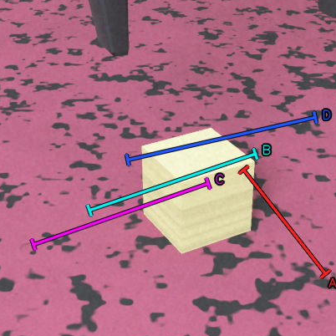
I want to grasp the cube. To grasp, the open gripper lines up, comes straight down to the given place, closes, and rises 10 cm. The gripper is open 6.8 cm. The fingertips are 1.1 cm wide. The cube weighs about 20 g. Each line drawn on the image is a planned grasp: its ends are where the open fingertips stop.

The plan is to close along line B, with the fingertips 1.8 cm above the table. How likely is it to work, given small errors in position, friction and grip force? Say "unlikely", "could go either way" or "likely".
likely
